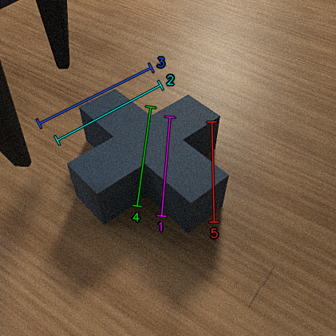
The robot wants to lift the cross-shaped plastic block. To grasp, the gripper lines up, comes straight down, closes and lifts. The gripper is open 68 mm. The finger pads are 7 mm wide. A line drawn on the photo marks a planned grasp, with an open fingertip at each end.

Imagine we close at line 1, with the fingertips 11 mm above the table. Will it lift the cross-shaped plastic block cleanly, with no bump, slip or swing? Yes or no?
Yes
